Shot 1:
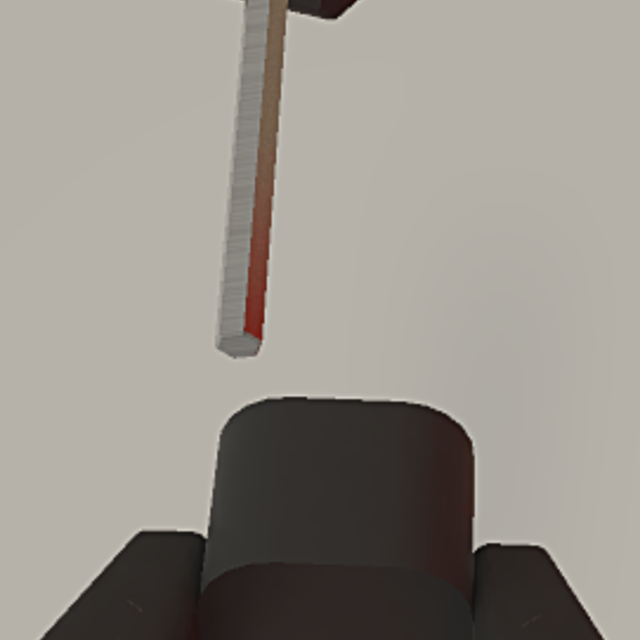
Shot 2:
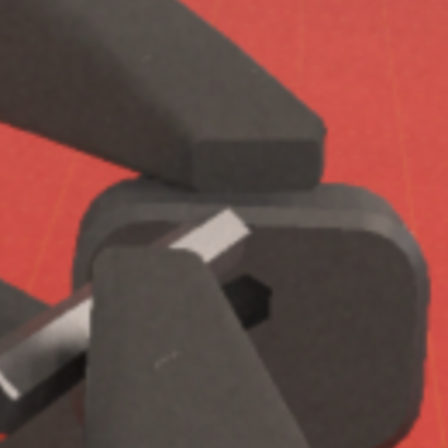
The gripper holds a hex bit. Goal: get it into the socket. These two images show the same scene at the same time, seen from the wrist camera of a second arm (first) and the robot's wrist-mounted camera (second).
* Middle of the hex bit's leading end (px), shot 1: [238, 346]
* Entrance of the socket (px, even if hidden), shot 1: [313, 506]
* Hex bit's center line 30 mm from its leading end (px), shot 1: [262, 49]
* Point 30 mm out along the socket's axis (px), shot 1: [335, 241]
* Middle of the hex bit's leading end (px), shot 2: [220, 236]
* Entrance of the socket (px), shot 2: [245, 302]
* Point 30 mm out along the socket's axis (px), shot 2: [264, 391]
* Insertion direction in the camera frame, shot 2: [-0.02, -0.21, 0.98]
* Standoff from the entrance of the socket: 14 mm
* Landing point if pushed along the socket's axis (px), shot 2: [214, 206]
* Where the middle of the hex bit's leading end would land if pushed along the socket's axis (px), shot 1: [221, 480]

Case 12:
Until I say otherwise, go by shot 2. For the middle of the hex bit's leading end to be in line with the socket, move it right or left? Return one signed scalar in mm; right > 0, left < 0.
2

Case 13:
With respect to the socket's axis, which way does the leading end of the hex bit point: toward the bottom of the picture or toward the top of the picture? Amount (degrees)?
Down, 1°

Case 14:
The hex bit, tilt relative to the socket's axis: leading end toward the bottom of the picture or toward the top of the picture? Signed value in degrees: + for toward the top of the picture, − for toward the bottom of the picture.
-1

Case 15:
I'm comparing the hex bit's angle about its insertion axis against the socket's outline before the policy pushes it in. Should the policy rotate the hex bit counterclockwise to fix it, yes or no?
Yes.

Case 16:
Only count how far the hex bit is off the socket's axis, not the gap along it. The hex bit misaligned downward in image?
No

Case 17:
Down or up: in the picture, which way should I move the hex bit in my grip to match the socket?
down

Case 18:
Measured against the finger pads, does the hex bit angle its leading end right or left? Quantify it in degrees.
Right, 13°

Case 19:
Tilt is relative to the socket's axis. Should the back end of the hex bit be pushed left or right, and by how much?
Right, 13°
